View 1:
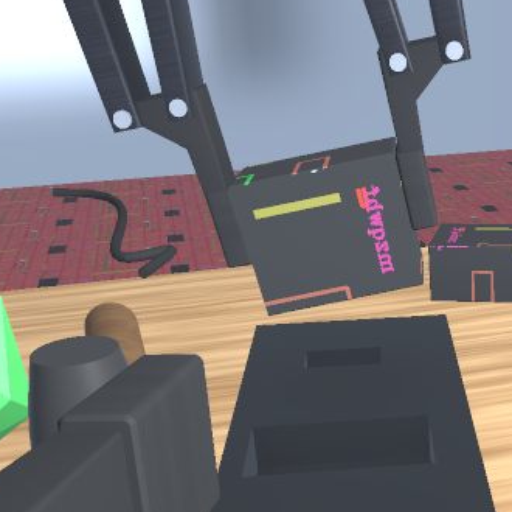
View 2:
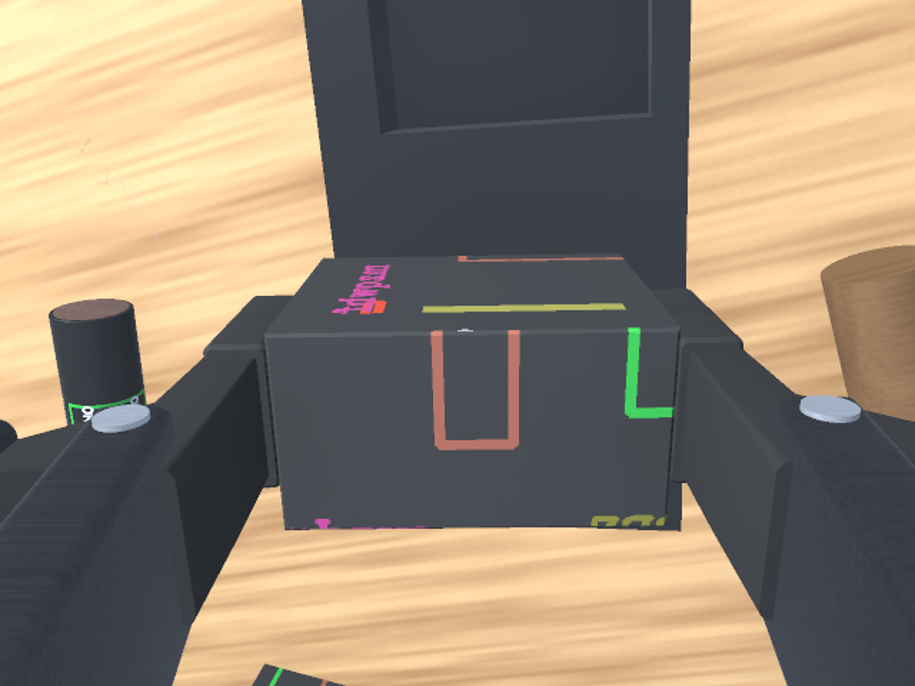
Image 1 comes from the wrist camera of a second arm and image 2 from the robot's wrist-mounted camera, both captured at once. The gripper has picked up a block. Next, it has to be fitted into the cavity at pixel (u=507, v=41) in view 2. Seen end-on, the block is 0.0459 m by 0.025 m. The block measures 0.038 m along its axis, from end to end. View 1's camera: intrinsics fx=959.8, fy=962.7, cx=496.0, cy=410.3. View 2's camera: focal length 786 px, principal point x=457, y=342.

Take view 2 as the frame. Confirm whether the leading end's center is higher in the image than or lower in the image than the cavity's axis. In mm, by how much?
Lower, 44.2 mm

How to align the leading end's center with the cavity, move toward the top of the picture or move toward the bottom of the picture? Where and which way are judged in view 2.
Up

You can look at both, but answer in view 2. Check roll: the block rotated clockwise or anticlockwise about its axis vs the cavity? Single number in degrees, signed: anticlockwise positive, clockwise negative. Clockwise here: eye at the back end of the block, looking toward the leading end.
-3

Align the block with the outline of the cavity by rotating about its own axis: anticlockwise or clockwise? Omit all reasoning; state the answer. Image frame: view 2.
Anticlockwise

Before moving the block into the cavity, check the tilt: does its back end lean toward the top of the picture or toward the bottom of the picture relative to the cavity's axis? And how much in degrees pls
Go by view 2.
Up, 1 deg

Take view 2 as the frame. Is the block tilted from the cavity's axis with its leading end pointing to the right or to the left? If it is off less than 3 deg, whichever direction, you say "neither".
Left

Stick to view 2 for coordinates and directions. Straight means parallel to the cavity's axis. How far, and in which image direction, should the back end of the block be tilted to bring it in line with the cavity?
10° to the left
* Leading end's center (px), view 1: x=348, y=286
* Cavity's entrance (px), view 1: x=340, y=444
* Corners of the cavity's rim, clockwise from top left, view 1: x=252, y=427, x=428, y=415, x=435, y=462, x=241, y=477
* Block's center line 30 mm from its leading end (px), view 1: x=322, y=188
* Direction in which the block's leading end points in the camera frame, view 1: [0.18, 0.88, 0.44]
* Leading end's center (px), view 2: x=471, y=331
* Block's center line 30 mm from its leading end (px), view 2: x=472, y=406
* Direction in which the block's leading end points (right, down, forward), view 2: [0.01, -0.33, 0.95]
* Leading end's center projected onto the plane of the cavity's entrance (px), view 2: x=497, y=283
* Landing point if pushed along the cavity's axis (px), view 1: x=356, y=378
